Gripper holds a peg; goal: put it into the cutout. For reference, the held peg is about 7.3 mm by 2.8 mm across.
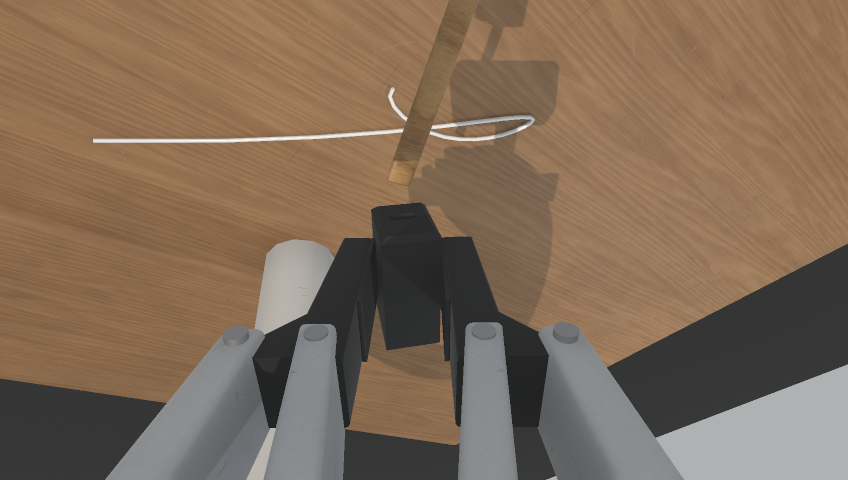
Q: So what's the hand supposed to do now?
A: Tilt the peg's tail end 21 degrees to the left and 12 degrees nearer to the camera, pivoting on its leading end. Roll it 13 degrees clockwise, as seen from its tail end. Shift the peg 1.3 mm to the right. Then guide it straight in.
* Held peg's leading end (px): (397, 183)
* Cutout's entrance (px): (403, 216)
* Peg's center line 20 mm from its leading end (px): (424, 109)
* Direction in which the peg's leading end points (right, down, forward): [-0.35, 0.89, 0.29]
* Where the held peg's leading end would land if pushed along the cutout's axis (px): (398, 216)
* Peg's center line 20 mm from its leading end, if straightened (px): (395, 105)
